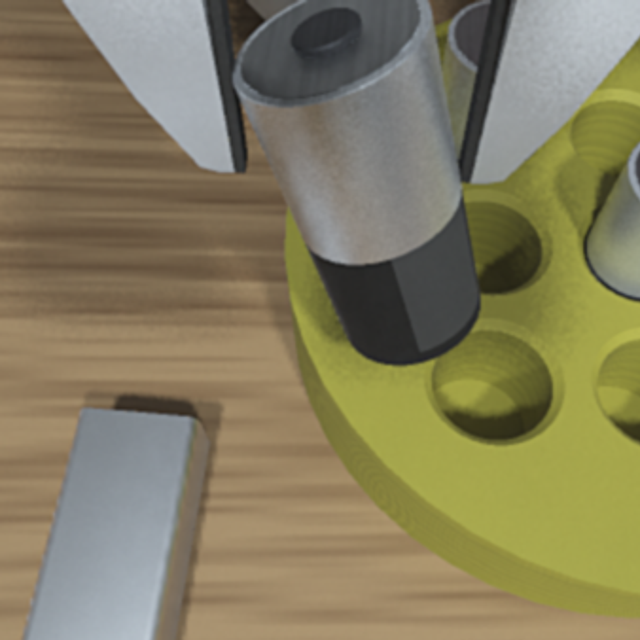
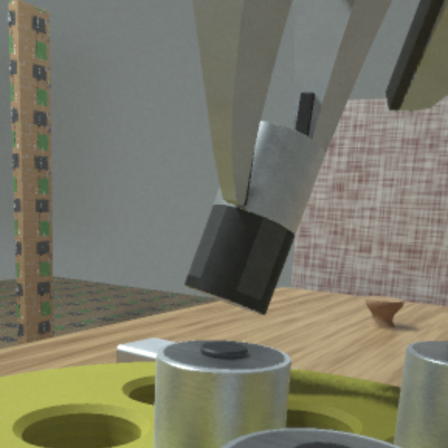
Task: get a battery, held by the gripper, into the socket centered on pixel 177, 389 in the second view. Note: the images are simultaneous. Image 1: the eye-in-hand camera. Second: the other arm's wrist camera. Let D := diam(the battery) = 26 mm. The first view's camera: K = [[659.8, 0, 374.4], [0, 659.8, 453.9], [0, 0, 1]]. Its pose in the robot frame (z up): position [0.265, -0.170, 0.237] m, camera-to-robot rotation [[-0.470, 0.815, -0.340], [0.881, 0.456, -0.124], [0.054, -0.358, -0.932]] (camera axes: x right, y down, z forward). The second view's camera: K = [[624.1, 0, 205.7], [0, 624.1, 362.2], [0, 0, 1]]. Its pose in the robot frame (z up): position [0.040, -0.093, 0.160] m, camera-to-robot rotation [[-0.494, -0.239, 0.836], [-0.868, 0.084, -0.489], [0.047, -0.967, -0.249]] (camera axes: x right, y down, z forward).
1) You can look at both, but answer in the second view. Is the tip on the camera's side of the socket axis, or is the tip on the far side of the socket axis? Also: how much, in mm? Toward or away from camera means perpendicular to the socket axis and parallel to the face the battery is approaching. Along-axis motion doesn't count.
16.8 mm to the far side
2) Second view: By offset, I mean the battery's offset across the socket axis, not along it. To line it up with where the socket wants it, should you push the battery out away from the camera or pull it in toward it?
Pull in
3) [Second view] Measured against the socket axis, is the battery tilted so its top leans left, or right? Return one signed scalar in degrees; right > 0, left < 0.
18
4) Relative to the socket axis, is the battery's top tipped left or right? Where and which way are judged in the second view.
right
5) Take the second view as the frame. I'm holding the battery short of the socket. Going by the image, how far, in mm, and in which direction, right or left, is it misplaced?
12.3 mm, right
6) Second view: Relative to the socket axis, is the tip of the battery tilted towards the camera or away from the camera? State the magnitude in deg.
10° towards
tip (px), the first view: (411, 311)
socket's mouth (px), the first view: (494, 379)
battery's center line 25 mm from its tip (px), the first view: (378, 202)
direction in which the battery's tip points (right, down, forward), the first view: [0.25, 0.50, 0.83]
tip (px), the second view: (224, 300)
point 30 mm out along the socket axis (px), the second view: (181, 283)
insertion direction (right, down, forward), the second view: [-0.05, 0.97, 0.25]
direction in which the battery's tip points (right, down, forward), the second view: [-0.35, 0.93, 0.07]
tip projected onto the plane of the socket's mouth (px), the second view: (220, 375)
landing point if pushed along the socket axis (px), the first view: (400, 371)
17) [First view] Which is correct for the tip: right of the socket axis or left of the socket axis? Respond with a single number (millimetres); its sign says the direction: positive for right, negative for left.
-20.2
